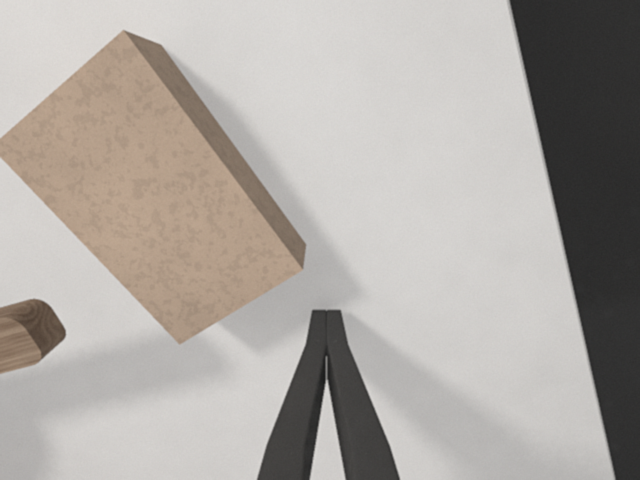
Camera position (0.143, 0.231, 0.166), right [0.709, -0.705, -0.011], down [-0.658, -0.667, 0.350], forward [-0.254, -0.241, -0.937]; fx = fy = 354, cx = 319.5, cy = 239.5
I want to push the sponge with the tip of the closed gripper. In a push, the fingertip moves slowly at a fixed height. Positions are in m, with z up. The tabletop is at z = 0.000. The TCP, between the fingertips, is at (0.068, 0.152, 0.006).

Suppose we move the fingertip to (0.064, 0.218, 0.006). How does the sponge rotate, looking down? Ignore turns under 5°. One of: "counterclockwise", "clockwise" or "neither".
neither

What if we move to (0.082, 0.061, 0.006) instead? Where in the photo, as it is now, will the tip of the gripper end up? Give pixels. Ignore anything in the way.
(453, 406)

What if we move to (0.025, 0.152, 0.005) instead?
(273, 370)
